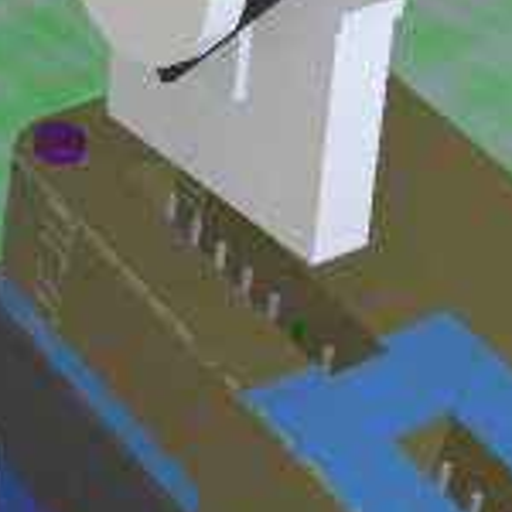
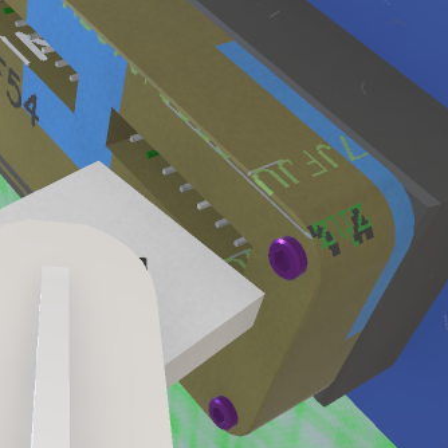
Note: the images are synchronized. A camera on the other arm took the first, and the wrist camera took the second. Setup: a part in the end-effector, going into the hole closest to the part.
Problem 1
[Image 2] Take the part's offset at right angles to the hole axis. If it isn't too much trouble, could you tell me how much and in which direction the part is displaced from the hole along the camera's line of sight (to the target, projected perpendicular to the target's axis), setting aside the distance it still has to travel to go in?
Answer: 3 mm toward the camera

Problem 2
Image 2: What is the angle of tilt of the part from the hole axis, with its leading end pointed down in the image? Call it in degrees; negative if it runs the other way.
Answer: -7

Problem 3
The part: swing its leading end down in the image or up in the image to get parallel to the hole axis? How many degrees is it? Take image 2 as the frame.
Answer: Down, 7 degrees

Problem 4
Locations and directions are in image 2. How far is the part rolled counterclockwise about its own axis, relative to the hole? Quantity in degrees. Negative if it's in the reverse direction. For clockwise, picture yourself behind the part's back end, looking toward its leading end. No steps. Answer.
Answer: 1

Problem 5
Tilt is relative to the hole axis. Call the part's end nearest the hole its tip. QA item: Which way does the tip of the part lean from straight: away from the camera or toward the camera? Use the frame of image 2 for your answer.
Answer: The tip leans 4° away from the camera.
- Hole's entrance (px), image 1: [250, 258]
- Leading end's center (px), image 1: [231, 178]
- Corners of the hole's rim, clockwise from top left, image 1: [122, 171], [180, 151], [388, 351], [327, 376]
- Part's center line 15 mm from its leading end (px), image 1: [242, 46]
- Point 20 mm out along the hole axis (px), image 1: [283, 97]
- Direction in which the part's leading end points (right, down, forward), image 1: [-0.01, 0.88, 0.48]
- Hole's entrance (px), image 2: [173, 192]
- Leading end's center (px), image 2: [174, 240]
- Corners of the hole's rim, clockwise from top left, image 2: [111, 106], [252, 246], [239, 283], [105, 146]
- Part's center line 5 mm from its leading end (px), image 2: [150, 255]
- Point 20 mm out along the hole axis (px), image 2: [57, 236]
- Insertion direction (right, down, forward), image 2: [0.78, -0.38, 0.50]
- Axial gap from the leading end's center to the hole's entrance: 4 mm
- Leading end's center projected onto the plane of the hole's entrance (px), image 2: [198, 230]
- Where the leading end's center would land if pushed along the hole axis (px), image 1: [224, 213]
